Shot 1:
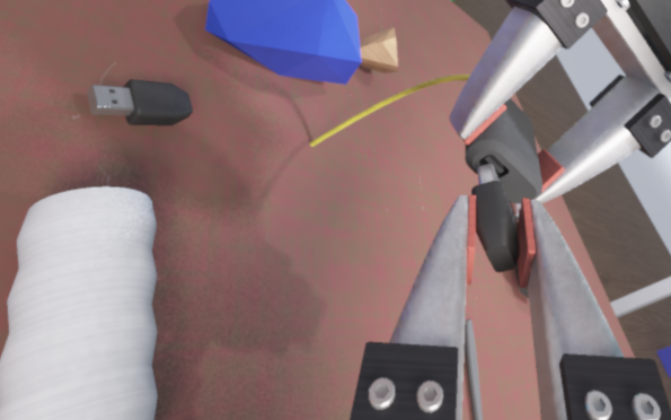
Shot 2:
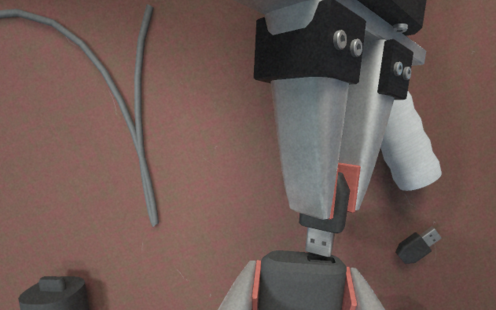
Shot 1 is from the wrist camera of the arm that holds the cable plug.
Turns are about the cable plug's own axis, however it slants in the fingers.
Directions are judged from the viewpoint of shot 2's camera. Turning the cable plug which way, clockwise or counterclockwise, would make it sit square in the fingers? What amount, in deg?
22° clockwise
